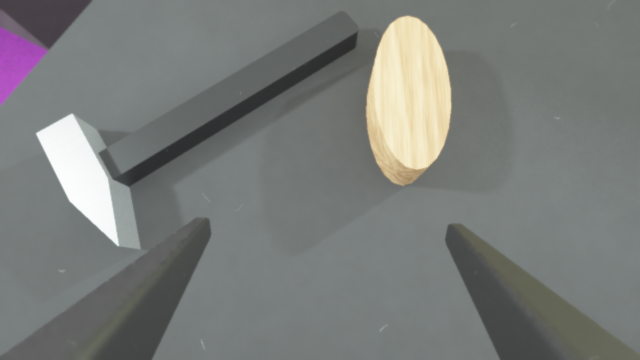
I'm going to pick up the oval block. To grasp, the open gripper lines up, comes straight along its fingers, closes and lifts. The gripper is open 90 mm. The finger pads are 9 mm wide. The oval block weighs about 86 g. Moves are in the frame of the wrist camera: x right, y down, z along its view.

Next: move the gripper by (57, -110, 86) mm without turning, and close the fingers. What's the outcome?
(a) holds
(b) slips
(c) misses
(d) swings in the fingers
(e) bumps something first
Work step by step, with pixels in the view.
Open fingertips: (342, 37) and (483, 39)
Their height above the table: 40 mm
Way in: clear.
Between the pads: nothing. They close 3 mm short of it.
Answer: c

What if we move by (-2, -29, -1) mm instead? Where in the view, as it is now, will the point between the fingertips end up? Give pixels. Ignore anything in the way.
(322, 152)

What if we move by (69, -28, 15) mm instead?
(488, 159)
